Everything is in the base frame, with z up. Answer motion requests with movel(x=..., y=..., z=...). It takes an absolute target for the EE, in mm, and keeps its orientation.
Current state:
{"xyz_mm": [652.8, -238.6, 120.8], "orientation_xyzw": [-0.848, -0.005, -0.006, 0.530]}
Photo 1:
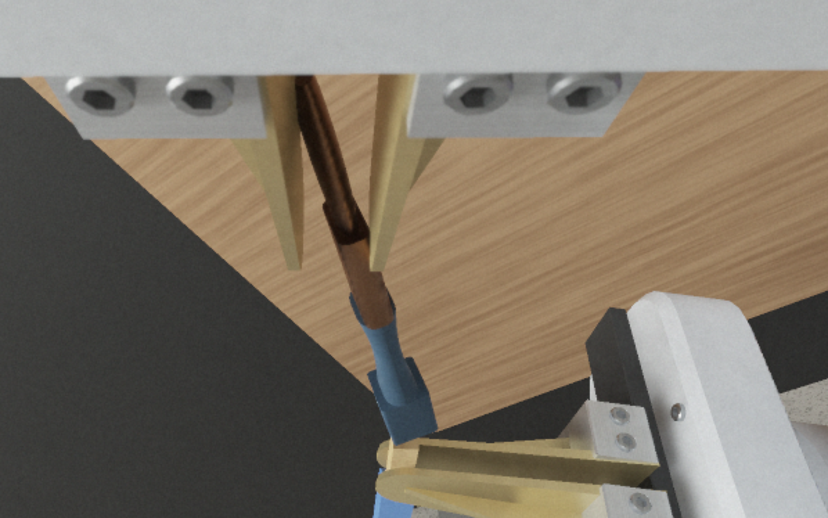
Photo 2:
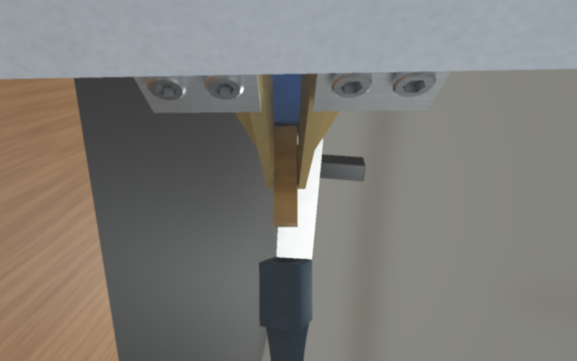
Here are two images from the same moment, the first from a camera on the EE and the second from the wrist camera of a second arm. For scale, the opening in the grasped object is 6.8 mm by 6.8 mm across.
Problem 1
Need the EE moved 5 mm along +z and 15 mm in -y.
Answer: movel(x=652.8, y=-253.6, z=125.8)
